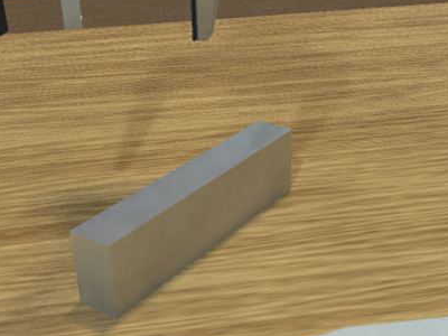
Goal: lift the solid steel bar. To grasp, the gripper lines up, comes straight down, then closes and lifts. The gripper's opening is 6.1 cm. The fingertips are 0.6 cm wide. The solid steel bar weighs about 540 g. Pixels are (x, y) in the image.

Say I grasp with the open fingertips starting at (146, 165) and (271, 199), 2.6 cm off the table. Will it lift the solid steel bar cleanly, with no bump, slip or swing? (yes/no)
yes
